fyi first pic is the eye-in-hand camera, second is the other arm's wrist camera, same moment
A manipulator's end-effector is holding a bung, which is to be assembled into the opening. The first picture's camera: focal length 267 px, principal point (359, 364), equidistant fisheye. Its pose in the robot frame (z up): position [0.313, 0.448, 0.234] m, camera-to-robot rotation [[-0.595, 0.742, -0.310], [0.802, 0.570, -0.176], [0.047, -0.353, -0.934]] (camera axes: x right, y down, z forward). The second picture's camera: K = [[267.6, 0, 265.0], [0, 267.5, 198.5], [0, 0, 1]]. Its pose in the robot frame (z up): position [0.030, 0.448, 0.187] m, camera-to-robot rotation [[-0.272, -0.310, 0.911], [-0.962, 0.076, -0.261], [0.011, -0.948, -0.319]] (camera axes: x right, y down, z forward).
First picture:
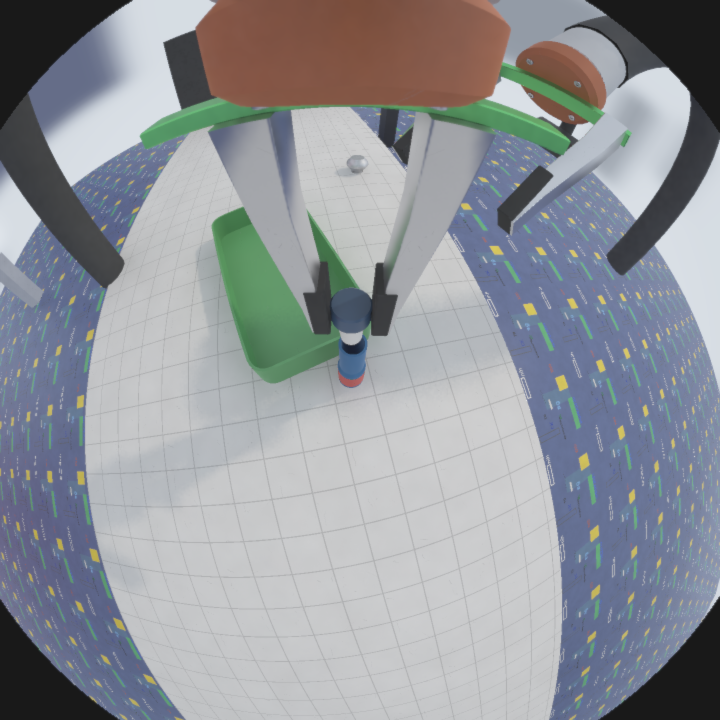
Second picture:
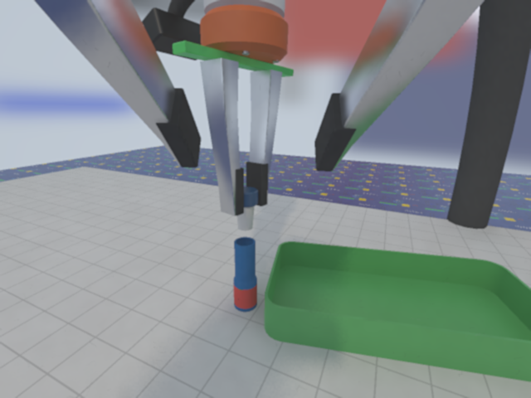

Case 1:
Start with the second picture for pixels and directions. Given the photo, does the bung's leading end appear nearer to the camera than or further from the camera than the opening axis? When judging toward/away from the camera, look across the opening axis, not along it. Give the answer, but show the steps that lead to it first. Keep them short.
The second picture: leading end at (245, 227), opening at (244, 241)
The first picture: leading end at (351, 335), opening at (353, 343)
Let g be the gap along the axis, d the offset away from the second picture's camera, and s the offset to the right in the second picture
s ≈ 0.6 mm
In the second picture it looks 12.6 mm out along the axis: 0.89 g + 0.46 d = 12.6
In the first picture it looks 5.3 mm out along the axis: 0.43 g - 0.64 d + 0.64 s = 5.3
Solving: g = 13.5 mm, d = 1.4 mm
Answer: Further
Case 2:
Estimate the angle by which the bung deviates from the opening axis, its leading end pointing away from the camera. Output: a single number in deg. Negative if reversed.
-1
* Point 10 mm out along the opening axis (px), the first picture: (353, 337)
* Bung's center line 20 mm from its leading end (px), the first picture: (351, 319)
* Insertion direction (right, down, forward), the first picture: [-0.05, 0.35, 0.93]
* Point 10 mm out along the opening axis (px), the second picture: (244, 231)
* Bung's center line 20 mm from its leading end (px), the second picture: (245, 207)
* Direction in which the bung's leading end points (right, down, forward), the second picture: [-0.02, 0.95, 0.30]
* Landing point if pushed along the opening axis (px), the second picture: (245, 240)
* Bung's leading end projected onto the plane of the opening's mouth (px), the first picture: (350, 344)
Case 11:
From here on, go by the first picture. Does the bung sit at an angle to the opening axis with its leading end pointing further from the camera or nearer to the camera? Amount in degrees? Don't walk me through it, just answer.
0°
